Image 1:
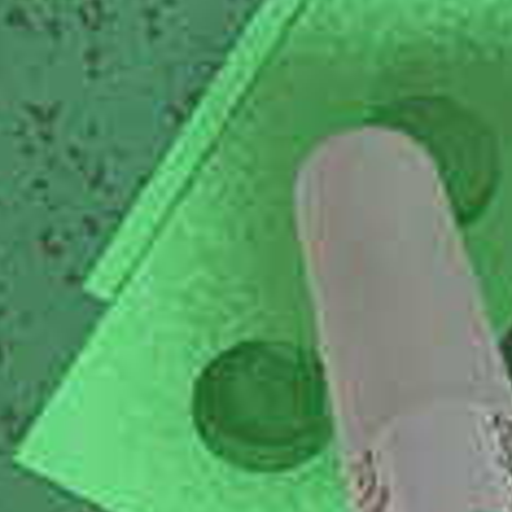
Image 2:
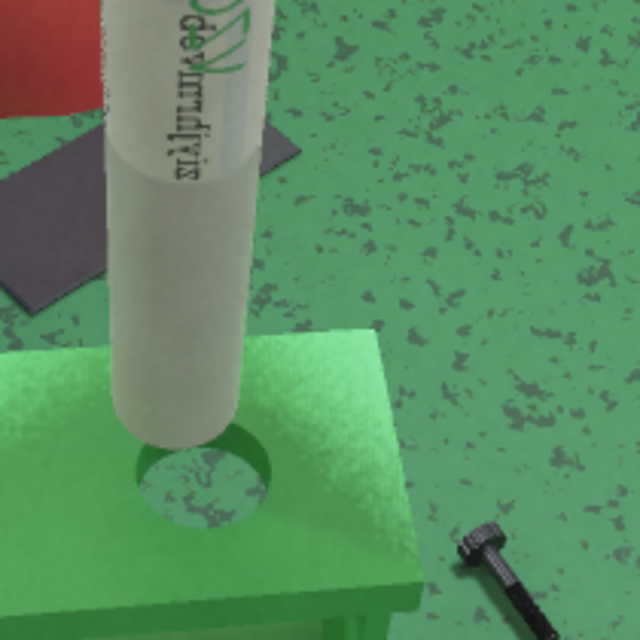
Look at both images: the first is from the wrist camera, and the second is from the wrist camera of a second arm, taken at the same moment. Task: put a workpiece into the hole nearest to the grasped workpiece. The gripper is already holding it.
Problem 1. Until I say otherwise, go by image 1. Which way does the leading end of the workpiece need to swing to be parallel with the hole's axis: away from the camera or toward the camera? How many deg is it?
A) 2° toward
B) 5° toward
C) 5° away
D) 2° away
C
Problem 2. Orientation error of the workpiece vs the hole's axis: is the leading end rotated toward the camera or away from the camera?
toward
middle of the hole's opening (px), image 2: (203, 471)
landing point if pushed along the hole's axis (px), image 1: (368, 165)
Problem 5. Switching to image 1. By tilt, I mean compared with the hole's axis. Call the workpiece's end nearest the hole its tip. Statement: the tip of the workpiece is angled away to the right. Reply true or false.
false
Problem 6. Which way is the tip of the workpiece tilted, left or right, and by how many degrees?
Left, 7 degrees
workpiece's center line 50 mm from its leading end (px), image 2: (183, 140)
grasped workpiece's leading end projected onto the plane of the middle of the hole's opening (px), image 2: (174, 437)
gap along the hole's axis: 7.9 mm
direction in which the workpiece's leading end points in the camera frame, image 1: [-0.20, -0.36, 0.91]
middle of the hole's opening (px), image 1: (424, 167)
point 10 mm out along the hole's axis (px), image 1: (426, 200)
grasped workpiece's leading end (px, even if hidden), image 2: (175, 397)
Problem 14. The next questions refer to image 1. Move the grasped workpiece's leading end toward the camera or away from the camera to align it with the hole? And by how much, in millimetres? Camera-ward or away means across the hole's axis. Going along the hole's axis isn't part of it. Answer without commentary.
away, 0.3 mm
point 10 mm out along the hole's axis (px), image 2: (205, 420)
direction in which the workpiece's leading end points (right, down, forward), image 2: [-0.07, 0.43, 0.90]
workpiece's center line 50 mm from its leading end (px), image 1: (438, 459)
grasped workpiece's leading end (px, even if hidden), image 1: (366, 190)
